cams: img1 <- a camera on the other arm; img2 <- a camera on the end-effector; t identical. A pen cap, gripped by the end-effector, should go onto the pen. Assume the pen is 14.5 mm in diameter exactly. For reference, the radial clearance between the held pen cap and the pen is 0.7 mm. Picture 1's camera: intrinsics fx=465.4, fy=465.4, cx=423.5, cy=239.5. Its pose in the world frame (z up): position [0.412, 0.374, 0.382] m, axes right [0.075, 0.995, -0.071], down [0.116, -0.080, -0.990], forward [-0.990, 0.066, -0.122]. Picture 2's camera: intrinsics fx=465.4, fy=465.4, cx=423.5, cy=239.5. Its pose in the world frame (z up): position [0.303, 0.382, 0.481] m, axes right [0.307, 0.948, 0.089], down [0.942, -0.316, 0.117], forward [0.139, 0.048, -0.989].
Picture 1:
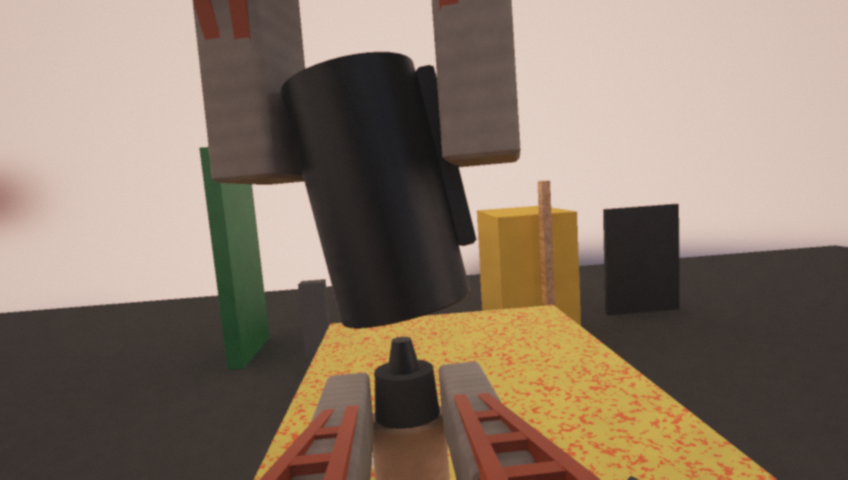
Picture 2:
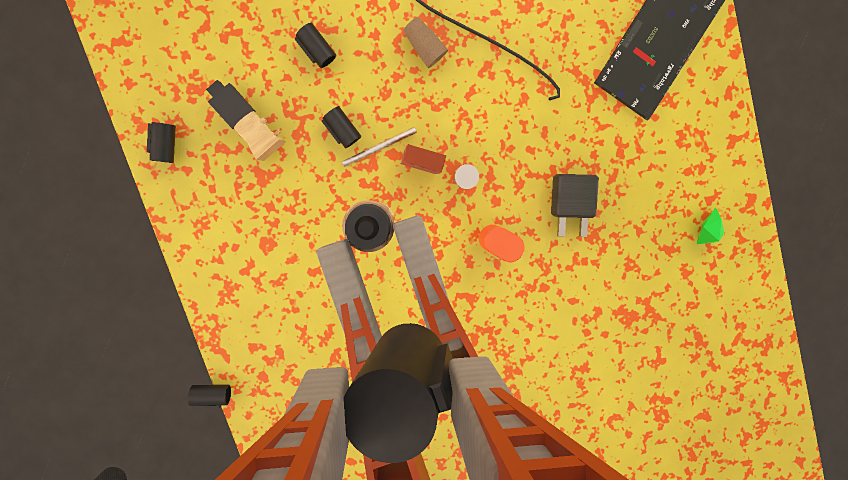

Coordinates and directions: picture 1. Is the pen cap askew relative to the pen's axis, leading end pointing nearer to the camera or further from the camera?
nearer

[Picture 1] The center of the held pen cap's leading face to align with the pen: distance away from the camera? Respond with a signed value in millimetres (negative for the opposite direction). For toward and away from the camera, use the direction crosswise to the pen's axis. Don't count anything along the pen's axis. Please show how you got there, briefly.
Leading end at (406, 307), pen at (401, 339)
Gap along the axis ≈ 14.6 mm
Pushed straight on, it lands at (414, 406)
Its miss has a component of 65.7 px nearer to the camera
Scale that way ≈ 1.88 px/mm
Offset = 65.7 / 1.88 = 34.9 mm
=> 34.9

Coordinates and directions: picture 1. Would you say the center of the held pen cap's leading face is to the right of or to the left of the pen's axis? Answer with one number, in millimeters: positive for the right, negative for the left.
1.4

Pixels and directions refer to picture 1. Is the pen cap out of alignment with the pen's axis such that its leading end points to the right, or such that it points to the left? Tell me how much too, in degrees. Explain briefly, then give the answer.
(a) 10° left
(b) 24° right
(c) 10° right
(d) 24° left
Leading end at (406, 307)
30 mm back along its center line: (353, 99)
If it were straight, that would be at (389, 92)
The difference has a component of 36.7 px to the left
At about 7.27 px/mm, that's 36.7 / 7.27 = 5.0 mm
Its rear end leans asin(5.0 / 30) = 10° that way, so its leading end points to the right
=> c
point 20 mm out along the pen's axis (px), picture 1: (394, 248)
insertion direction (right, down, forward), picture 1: [0.08, 0.99, 0.08]
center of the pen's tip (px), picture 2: (365, 229)
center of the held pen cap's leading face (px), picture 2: (410, 357)
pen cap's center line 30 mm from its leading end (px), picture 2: (390, 410)
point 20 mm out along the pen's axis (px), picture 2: (361, 233)
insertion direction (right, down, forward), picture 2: [-0.07, -0.07, 0.99]
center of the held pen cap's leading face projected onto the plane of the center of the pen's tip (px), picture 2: (408, 341)
